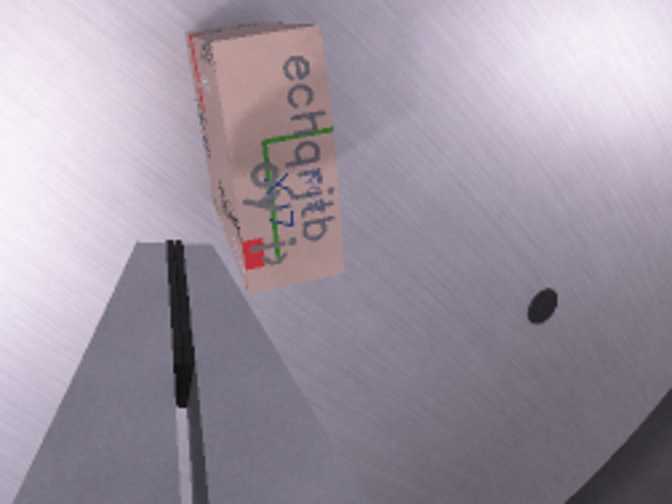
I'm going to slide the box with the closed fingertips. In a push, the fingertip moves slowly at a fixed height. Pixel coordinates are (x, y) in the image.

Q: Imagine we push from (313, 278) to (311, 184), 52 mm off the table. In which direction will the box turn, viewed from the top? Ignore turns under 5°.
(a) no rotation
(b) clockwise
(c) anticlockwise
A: c
